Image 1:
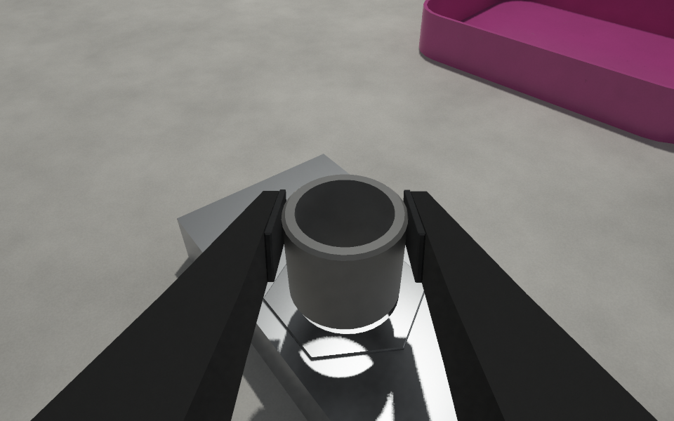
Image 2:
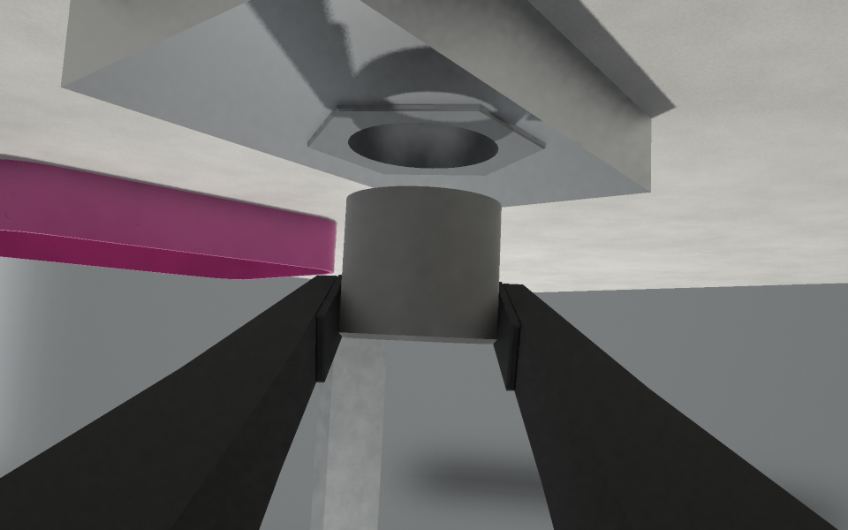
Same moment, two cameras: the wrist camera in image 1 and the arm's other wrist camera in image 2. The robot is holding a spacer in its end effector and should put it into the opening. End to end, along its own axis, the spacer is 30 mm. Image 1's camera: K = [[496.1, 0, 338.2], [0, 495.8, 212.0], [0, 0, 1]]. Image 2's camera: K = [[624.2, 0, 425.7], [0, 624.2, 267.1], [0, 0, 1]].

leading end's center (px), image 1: (344, 282)
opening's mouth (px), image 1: (346, 289)
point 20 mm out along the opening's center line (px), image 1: (347, 250)
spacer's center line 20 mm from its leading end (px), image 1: (344, 237)
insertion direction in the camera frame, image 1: [0.01, 0.74, 0.67]
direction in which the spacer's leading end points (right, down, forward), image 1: [0.01, 0.74, 0.67]
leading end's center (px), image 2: (423, 204)
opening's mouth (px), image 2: (423, 148)
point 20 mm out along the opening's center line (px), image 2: (419, 229)
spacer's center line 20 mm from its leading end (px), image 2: (419, 293)
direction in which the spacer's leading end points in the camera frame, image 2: [0.05, -0.99, 0.11]
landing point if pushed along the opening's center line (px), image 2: (427, 134)
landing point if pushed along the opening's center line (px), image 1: (344, 313)

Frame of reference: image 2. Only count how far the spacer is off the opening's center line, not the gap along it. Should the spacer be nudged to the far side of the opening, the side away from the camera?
Yes

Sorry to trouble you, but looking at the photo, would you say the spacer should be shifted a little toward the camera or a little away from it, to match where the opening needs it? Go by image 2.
away

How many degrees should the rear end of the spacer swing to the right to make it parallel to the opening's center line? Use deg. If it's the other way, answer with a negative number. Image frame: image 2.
0.0
